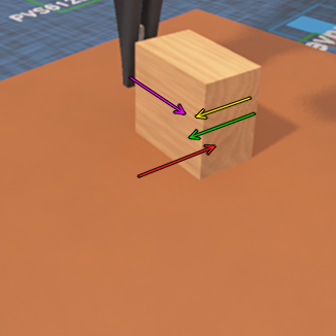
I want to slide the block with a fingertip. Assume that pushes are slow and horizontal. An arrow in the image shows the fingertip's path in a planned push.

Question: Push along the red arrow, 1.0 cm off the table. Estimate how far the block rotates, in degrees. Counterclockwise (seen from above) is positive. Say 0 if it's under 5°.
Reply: 34
